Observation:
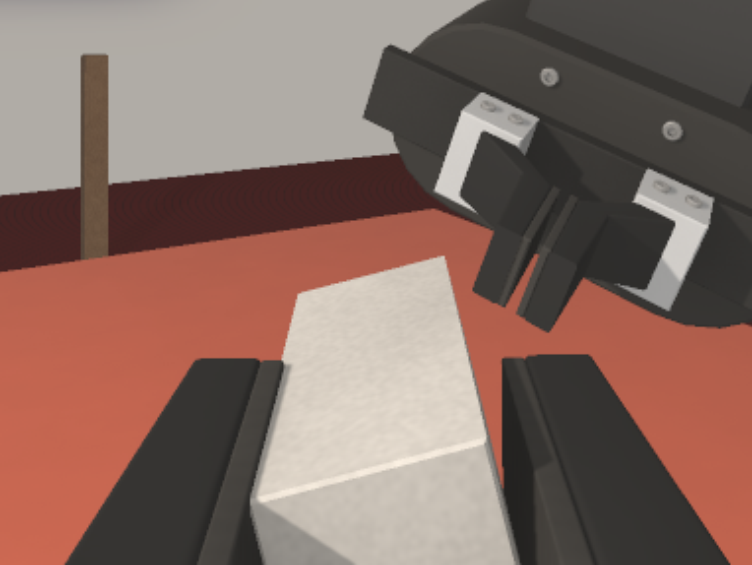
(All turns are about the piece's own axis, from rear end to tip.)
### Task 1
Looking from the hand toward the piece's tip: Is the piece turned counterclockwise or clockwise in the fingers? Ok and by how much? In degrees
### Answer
Counterclockwise, 14 degrees
